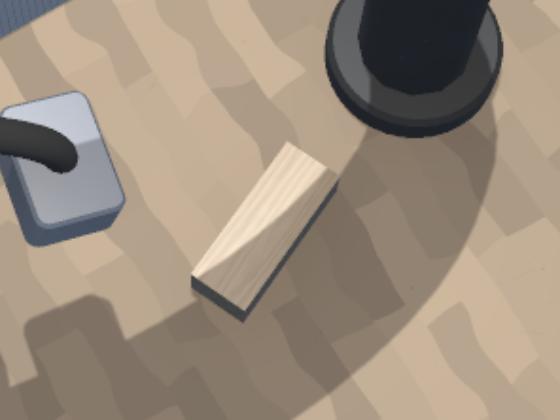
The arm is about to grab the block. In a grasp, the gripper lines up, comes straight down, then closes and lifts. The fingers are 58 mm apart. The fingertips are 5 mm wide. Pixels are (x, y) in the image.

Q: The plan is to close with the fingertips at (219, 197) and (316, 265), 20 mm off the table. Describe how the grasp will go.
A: It's held firmly, and lifts cleanly.
